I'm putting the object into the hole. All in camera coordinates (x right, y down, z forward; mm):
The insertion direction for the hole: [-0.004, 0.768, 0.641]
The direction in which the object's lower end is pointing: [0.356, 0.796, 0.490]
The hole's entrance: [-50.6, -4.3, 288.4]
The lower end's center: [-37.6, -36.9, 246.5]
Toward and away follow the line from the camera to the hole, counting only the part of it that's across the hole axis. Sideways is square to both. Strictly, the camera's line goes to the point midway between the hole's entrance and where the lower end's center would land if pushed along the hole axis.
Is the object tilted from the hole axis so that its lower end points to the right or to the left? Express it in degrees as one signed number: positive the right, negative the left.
+19
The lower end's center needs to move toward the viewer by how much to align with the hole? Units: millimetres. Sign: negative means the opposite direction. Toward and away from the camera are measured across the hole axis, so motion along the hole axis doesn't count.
-14
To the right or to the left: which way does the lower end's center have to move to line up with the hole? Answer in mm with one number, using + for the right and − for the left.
-10
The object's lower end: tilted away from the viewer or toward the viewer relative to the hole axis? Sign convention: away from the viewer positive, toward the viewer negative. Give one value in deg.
-12
